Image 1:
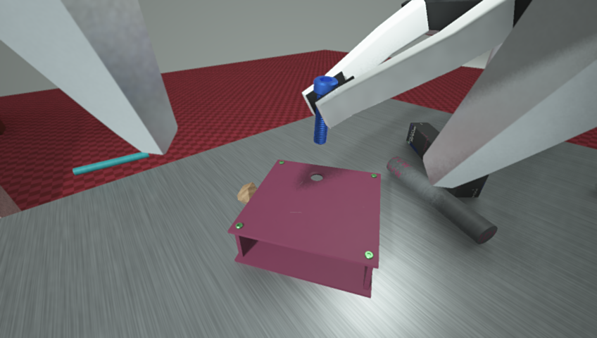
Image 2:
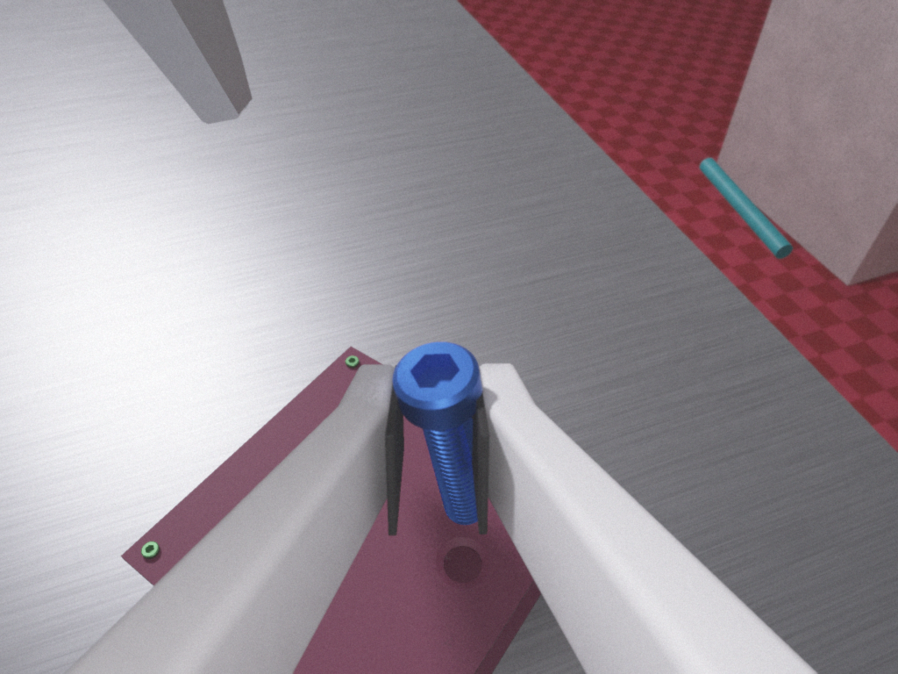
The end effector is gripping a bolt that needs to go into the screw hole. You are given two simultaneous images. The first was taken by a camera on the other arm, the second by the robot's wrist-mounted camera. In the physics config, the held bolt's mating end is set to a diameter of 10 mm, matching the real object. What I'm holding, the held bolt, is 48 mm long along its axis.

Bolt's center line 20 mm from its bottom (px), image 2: (454, 457)
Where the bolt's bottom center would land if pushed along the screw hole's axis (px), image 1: (318, 175)
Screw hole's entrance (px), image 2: (462, 562)
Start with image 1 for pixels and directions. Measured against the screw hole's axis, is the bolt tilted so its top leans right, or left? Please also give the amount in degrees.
3 degrees right
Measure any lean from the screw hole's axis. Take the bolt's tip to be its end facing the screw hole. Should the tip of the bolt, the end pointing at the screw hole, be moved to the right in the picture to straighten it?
Yes
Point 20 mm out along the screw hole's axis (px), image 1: (317, 155)
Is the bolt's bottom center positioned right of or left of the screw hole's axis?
Right
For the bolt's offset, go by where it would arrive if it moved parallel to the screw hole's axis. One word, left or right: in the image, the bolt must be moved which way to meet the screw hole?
left
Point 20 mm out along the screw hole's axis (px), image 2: (464, 526)
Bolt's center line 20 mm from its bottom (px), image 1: (322, 117)
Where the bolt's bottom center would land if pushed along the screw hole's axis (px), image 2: (462, 567)
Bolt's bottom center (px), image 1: (319, 141)
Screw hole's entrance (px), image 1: (316, 176)
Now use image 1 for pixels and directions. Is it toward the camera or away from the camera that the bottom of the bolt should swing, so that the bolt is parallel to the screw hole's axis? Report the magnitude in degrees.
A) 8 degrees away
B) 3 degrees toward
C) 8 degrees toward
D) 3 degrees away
C
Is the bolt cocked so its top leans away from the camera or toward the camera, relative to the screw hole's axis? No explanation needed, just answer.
Toward
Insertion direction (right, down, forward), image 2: [-0.01, 0.68, 0.73]
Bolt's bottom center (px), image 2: (466, 506)
